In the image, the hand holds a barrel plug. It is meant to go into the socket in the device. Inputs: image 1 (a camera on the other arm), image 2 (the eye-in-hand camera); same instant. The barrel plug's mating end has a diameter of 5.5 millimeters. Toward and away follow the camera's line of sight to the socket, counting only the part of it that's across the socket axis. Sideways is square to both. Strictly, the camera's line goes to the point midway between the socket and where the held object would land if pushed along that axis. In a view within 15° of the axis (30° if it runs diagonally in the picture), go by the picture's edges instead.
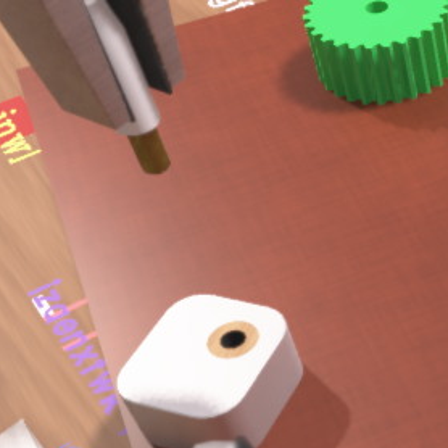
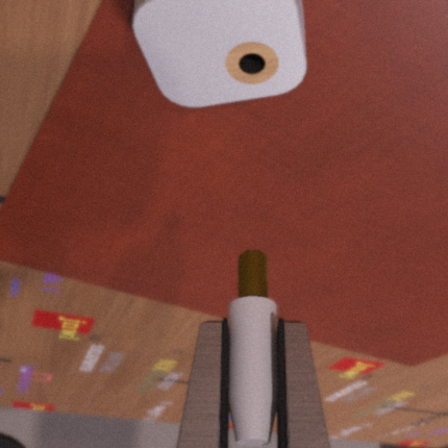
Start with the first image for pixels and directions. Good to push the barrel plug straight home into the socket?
Yes. It's lined up and straight, so slide it straight in.
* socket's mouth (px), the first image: [232, 339]
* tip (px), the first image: [157, 168]
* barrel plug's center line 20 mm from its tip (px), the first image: [118, 79]
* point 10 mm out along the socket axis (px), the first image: [219, 309]
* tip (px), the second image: [252, 254]
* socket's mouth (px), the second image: [252, 63]
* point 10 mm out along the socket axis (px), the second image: [252, 97]
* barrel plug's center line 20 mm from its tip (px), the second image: [252, 352]
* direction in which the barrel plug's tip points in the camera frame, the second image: [0.00, -0.91, 0.41]
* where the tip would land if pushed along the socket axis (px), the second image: [251, 63]
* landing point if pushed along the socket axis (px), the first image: [232, 339]
